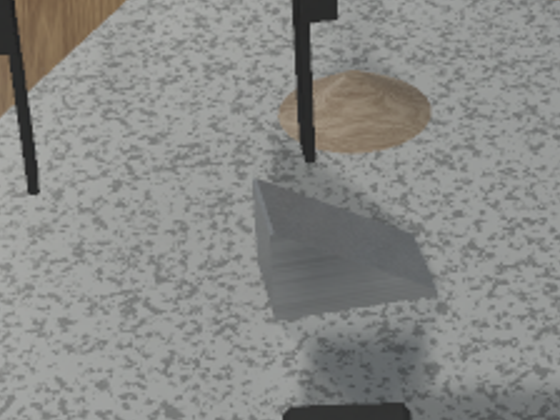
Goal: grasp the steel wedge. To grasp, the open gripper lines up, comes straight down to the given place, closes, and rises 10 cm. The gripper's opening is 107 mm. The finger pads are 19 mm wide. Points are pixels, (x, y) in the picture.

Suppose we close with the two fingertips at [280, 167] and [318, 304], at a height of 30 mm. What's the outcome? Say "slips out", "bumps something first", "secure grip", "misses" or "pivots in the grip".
secure grip
